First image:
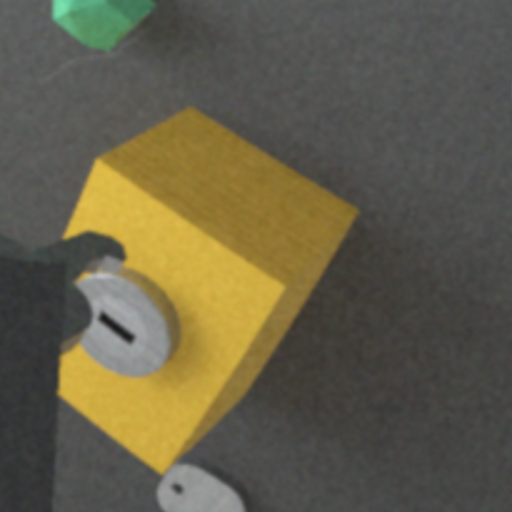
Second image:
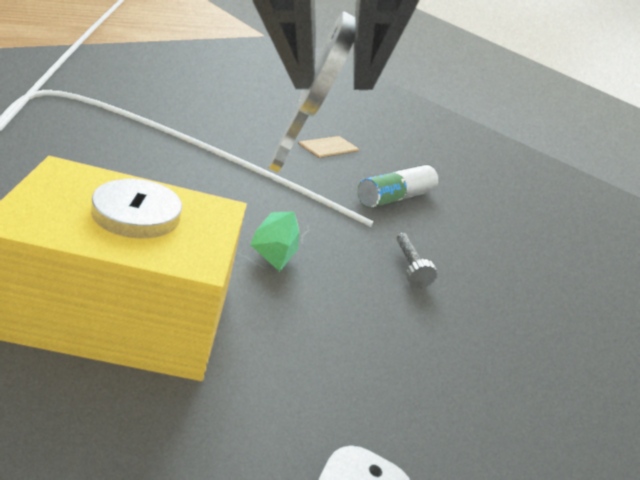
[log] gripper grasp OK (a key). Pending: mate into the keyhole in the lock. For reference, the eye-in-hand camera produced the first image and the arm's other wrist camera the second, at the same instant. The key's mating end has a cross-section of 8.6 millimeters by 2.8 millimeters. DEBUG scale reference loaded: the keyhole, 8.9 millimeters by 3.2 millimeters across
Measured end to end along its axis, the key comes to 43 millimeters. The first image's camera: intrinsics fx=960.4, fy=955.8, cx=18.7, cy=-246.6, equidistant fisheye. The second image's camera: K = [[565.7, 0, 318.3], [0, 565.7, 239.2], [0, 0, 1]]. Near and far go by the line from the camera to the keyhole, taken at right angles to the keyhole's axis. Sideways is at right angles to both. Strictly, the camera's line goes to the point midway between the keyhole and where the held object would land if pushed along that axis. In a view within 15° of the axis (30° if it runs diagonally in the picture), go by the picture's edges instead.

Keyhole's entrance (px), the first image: (116, 327)
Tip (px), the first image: (114, 246)
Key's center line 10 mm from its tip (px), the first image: (81, 261)
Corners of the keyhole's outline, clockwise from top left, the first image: (101, 309), (136, 335), (131, 345), (96, 319)
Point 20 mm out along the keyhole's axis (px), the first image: (51, 374)
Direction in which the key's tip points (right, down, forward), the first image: [0.58, 0.20, 0.79]
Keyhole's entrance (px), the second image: (138, 200)
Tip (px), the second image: (273, 168)
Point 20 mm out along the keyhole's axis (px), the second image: (144, 134)
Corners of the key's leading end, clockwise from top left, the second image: (269, 164), (278, 168), (277, 172), (268, 168)
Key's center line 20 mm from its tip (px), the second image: (306, 103)
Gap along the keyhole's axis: 19.5 mm
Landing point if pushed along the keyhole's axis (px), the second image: (258, 228)
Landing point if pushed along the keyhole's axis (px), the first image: (178, 203)
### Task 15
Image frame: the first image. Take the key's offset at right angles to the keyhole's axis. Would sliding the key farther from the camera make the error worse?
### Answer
No
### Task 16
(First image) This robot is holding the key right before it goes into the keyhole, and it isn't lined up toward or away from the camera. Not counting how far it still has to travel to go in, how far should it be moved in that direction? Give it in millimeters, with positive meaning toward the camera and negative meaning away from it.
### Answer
-32.0 mm
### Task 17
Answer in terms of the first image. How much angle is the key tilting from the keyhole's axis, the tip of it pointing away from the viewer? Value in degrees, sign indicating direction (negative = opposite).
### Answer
11.6
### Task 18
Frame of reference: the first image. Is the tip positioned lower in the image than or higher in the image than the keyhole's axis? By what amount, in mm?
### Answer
12.4 mm higher
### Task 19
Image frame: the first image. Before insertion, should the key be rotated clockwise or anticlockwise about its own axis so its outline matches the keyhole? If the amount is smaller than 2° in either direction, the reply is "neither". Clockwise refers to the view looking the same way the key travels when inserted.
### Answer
neither
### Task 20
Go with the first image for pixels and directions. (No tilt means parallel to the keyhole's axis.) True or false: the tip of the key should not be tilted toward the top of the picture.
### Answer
False
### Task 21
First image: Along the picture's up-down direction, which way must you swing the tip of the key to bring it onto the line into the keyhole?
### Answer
Upward
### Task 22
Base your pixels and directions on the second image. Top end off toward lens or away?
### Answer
toward
